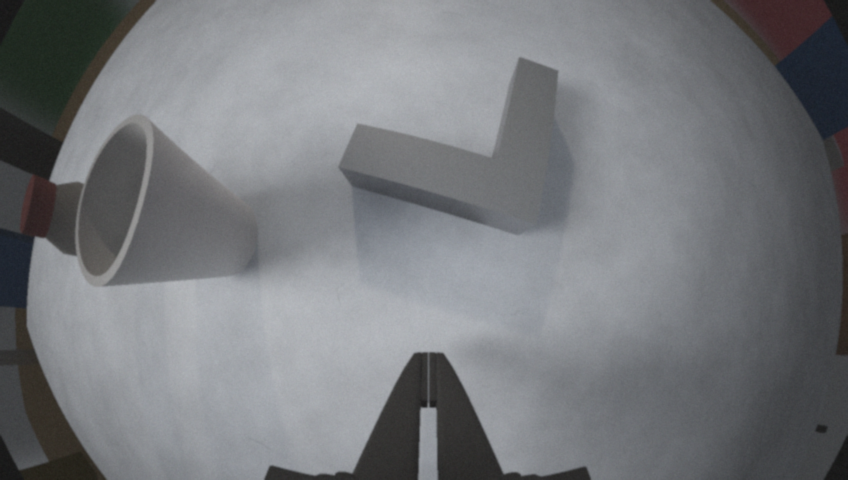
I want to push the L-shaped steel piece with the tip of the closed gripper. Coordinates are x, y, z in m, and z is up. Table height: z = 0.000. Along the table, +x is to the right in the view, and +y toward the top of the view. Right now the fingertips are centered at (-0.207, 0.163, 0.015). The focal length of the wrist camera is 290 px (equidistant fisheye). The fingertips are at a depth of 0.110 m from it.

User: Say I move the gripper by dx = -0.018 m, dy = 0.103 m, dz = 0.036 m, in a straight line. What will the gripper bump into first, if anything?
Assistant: Nothing
